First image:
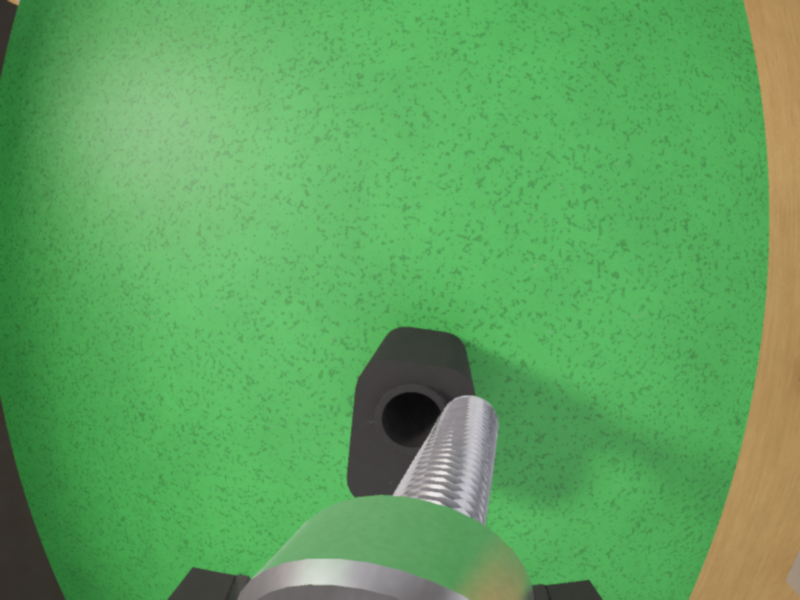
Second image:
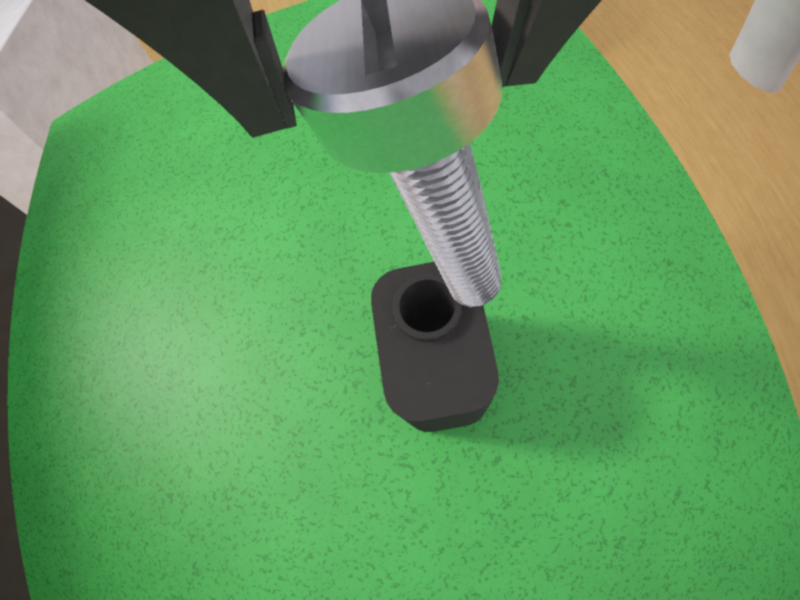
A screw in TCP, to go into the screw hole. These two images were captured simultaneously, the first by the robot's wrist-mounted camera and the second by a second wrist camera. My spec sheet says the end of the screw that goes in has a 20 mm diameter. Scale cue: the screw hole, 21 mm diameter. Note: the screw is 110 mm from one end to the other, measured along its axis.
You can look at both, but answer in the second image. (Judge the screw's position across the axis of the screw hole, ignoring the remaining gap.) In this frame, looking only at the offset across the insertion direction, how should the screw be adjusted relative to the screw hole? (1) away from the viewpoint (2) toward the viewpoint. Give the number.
2

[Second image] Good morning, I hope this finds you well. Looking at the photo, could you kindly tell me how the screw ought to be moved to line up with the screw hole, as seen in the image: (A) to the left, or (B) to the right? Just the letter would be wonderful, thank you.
A

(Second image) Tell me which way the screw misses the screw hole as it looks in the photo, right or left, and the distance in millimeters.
Right, 18 millimeters

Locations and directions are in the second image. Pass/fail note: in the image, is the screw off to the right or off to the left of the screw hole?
Off to the right

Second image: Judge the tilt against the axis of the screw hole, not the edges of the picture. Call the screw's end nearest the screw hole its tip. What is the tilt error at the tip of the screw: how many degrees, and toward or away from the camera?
1.9° toward the camera

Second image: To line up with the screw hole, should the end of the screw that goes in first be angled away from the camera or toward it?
away

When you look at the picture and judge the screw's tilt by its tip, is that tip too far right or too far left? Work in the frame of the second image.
The tip is too far right.

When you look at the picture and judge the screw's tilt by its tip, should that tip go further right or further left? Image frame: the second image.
The tip should go further left.
